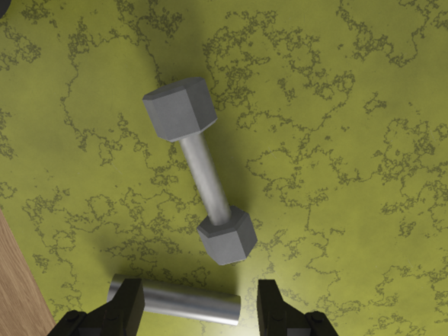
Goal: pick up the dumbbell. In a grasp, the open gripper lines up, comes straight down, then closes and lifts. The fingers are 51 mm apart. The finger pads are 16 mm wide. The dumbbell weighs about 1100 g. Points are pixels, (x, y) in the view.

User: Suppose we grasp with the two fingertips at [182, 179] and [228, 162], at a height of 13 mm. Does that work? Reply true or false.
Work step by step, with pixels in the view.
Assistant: Way in: clear.
The fingers overlap it by 25 mm from their tips.
Width at the pads: 24 mm
Once gripped, the pads press on it head-on.
Weight: about 1100 g
Center of mass: [206, 177], 2 mm horizontally from the middle of where it's gripped
The pads can hold that.
Answer: true
